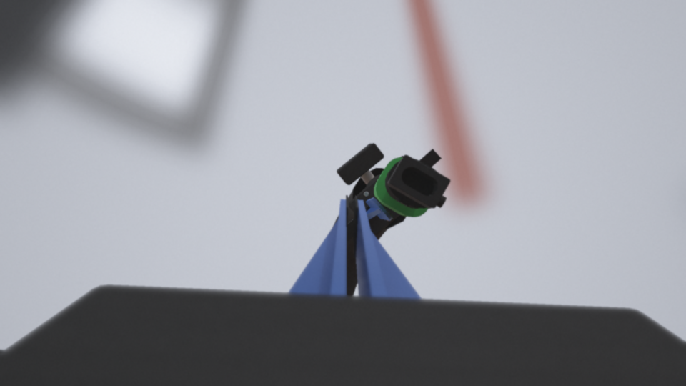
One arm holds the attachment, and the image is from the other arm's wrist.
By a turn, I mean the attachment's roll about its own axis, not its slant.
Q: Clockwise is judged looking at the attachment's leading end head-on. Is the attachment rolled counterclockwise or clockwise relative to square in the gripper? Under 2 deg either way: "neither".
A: Counterclockwise
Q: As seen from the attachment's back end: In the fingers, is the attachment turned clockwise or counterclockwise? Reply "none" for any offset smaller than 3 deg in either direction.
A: Clockwise
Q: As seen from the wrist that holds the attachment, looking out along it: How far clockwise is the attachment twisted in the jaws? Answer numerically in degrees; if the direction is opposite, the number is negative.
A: 18
